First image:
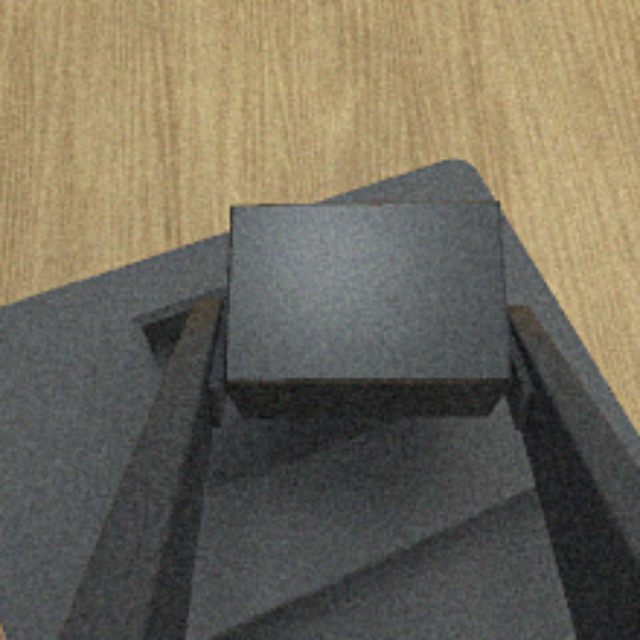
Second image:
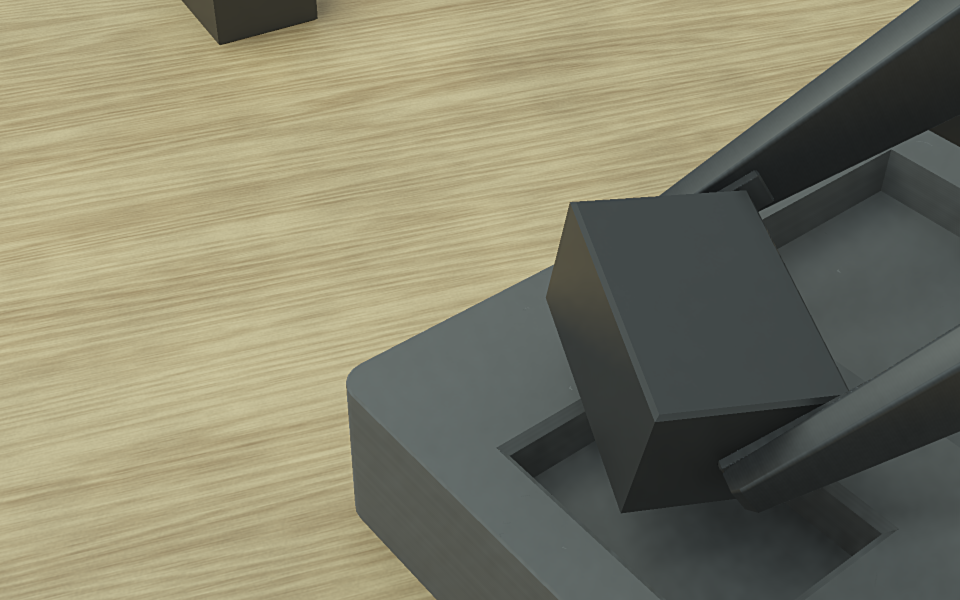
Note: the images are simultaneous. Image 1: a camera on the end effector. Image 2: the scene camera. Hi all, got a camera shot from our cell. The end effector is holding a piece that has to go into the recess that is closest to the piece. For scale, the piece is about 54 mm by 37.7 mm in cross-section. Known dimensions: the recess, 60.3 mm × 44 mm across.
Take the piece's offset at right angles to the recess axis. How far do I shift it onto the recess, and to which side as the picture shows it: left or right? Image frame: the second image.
7 mm to the right
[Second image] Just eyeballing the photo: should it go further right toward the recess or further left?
It should go further right.
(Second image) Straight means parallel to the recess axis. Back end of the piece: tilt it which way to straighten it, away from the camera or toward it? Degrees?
Away from the camera, 5°
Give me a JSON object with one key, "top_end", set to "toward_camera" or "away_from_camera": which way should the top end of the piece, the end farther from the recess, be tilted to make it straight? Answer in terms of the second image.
{"top_end": "away_from_camera"}
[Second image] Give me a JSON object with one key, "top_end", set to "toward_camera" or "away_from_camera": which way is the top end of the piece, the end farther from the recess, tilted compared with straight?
{"top_end": "toward_camera"}
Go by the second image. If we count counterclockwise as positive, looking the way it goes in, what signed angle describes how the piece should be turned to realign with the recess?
25°
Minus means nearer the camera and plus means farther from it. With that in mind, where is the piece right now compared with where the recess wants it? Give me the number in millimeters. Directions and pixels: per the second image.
+14 mm
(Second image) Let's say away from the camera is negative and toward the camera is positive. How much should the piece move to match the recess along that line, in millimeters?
+14 mm
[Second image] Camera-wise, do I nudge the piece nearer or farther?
nearer
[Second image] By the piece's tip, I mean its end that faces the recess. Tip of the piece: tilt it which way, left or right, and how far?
8° to the right
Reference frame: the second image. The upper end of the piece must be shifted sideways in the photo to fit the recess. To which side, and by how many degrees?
Left, 8°
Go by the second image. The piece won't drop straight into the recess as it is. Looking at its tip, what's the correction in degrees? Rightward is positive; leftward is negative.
+8°
